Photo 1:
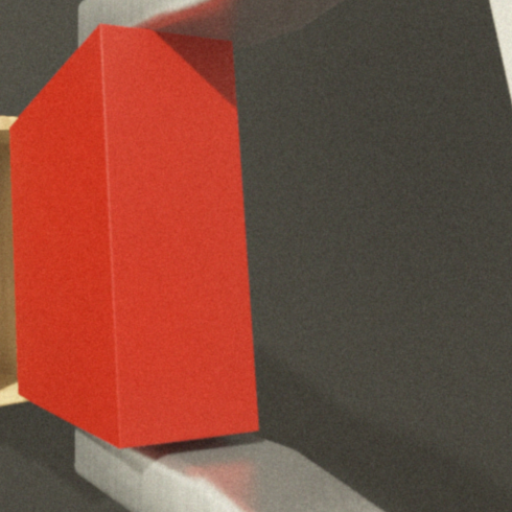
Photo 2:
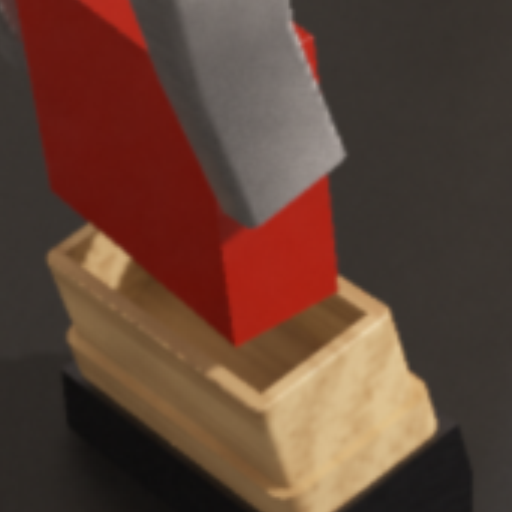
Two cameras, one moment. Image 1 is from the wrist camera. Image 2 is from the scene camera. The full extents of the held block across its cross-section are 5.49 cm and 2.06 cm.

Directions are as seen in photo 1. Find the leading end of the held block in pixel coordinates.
(60, 257)
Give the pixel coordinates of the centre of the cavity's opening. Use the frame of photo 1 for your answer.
(36, 258)
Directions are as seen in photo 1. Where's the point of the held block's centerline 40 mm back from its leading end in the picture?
(146, 237)
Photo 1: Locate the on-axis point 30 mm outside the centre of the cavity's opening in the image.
(105, 256)
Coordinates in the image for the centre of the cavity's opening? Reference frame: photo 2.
(211, 282)
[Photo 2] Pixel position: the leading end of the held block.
(190, 239)
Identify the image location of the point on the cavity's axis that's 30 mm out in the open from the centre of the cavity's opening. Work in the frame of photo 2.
(162, 147)
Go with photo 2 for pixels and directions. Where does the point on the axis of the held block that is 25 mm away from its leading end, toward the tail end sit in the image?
(173, 118)
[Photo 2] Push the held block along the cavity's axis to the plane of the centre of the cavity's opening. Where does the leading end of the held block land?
(207, 285)
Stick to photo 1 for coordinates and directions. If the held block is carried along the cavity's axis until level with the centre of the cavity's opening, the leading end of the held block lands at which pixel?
(39, 257)
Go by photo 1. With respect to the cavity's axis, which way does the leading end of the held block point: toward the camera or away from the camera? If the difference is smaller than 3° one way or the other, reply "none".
away
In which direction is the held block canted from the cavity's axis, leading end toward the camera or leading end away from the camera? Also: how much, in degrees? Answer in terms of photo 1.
away, 8°
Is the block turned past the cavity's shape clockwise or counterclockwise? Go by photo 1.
clockwise
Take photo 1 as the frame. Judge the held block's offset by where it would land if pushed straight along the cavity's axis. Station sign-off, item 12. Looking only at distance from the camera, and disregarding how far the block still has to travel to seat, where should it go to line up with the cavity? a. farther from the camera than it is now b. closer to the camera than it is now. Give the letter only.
b
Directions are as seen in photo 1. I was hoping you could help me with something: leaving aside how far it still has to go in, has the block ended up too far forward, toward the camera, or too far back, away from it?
back
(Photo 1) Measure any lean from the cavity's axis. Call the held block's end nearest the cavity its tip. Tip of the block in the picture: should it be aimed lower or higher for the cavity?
higher
